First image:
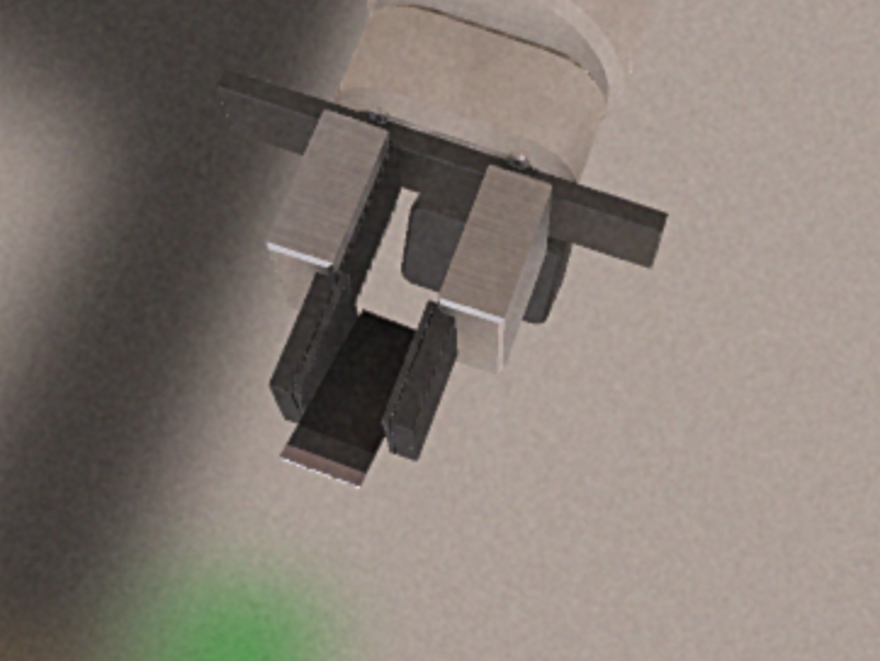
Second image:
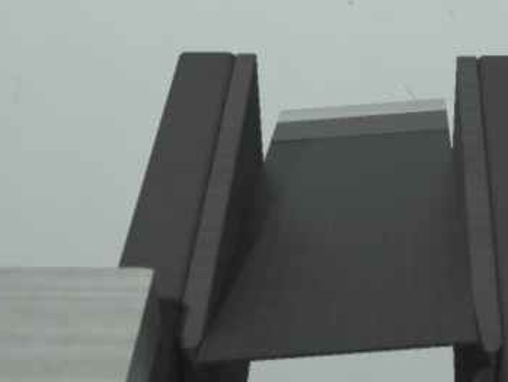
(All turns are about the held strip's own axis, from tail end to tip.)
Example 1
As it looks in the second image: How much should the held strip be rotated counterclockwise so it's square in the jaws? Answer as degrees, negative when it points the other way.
-5.1
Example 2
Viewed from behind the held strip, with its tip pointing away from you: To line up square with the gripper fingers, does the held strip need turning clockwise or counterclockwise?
clockwise
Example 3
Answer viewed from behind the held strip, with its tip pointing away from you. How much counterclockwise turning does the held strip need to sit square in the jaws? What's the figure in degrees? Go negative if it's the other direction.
-5.1
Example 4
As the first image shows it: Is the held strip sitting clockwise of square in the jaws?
yes
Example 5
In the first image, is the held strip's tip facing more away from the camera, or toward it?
toward
